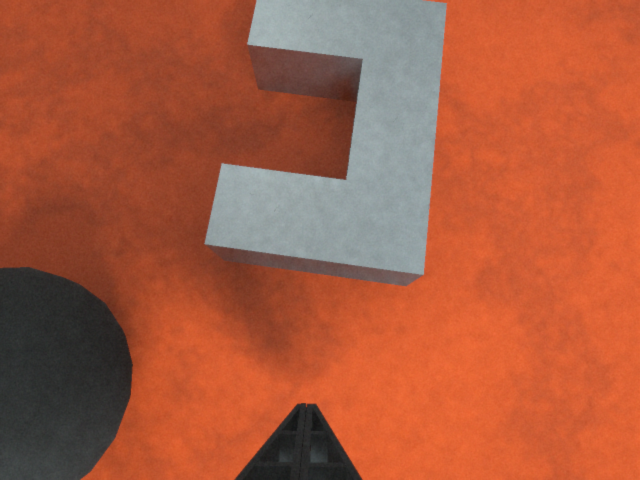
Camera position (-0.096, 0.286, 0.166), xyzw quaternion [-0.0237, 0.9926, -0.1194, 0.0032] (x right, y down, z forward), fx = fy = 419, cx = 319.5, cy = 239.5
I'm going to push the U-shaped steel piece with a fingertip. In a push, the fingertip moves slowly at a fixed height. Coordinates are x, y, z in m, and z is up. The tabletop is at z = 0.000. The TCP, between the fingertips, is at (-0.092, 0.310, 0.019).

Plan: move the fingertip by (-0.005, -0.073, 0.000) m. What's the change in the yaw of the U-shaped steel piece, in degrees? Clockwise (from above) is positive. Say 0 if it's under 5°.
0
